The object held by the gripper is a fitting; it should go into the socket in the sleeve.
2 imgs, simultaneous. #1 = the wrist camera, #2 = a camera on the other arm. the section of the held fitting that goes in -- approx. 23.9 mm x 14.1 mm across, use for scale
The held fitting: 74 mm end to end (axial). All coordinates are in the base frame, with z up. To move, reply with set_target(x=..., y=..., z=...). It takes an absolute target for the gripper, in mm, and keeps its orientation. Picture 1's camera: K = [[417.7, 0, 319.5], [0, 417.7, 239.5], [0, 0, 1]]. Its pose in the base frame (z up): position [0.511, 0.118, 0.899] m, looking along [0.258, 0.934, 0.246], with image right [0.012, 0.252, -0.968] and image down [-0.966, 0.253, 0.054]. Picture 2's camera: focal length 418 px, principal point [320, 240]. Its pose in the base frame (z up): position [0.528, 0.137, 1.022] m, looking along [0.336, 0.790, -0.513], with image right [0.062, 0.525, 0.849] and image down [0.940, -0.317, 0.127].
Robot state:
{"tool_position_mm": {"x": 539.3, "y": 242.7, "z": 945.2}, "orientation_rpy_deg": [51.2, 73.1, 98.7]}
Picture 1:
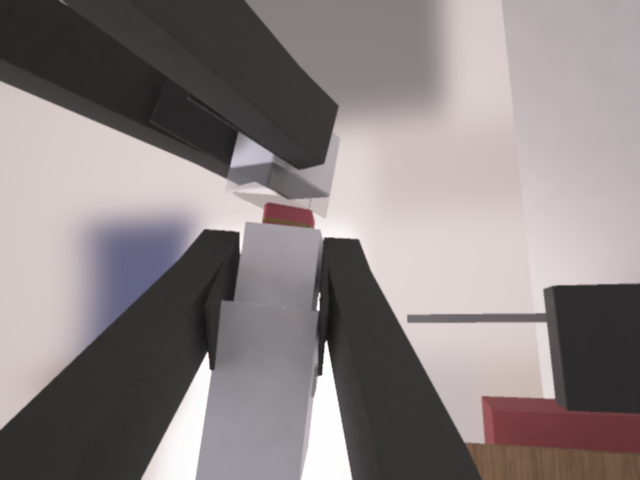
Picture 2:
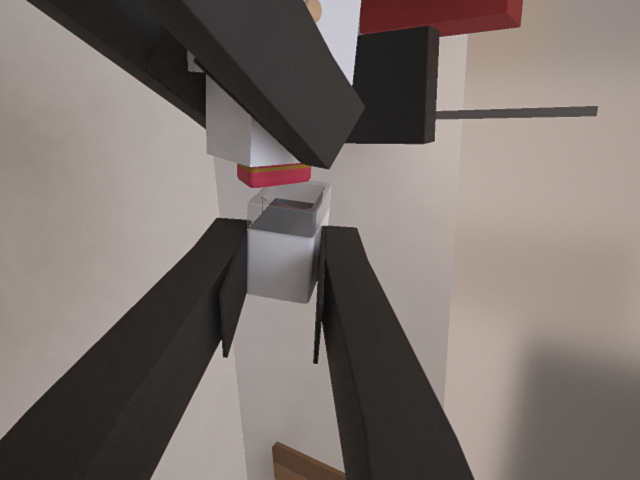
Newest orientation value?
[51.2, 73.1, 98.7]
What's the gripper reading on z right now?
945.2 mm
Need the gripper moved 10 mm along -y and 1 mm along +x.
set_target(x=540.3, y=232.7, z=945.2)
